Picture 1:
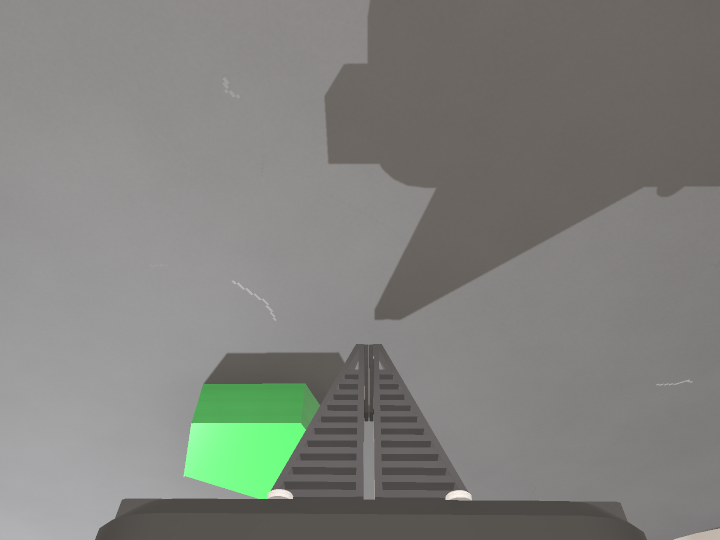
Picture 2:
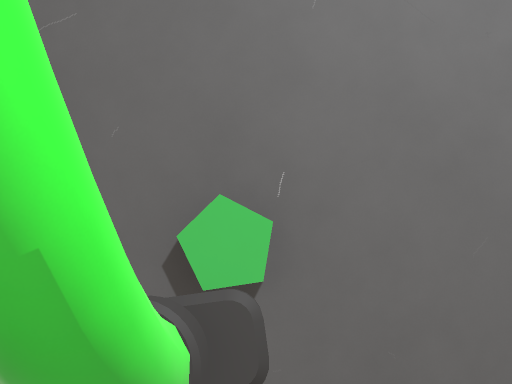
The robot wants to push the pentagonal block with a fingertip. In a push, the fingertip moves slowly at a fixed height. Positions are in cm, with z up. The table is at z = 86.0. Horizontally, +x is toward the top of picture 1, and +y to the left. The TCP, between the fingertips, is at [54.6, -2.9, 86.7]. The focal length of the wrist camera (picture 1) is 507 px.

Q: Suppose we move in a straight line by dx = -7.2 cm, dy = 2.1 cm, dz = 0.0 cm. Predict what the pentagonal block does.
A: It slides, and turns clockwise by about 30° (seen from above).

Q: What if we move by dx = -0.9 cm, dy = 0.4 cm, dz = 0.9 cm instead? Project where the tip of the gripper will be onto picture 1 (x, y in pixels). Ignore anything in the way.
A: [355, 394]
